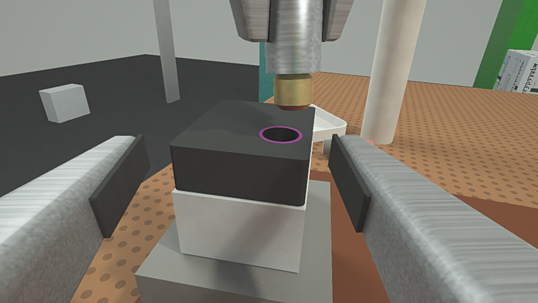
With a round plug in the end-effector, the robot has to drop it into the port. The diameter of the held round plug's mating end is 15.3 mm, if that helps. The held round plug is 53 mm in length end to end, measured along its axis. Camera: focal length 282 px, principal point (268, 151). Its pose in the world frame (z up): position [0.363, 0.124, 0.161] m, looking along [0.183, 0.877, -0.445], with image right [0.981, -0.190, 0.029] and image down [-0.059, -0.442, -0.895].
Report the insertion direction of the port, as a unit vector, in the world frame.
[0.00, 0.00, -1.00]

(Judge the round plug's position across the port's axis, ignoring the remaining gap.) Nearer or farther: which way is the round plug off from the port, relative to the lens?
Nearer

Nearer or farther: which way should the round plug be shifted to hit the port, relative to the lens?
Farther

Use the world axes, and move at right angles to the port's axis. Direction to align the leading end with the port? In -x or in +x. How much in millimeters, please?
-x, 3.7 mm

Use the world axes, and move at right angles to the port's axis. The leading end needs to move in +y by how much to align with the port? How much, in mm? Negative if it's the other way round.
+3.6

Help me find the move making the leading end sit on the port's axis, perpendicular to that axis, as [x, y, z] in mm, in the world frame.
[-3.7, 3.6, 0.0]

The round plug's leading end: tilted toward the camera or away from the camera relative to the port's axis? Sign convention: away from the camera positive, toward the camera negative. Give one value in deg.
-7

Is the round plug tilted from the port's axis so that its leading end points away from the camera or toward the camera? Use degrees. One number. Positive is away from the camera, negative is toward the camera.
-7

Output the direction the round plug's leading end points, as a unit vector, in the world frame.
[0.04, -0.13, -0.99]

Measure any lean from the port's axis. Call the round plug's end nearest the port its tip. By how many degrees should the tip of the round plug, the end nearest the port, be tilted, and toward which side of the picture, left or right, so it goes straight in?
4° to the left

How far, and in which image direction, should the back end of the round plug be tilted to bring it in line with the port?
4° to the right

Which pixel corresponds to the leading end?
(293, 108)

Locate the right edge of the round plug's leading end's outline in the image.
(306, 107)

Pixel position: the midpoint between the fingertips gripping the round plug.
(290, 40)

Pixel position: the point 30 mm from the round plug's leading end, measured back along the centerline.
(292, 25)

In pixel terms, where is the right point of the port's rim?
(299, 135)

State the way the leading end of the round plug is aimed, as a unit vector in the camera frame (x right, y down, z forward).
[0.03, 0.94, 0.33]

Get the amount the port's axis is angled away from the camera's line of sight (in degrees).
67°

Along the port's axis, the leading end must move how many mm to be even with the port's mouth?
12.6 mm

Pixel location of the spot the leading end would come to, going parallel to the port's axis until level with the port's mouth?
(291, 137)
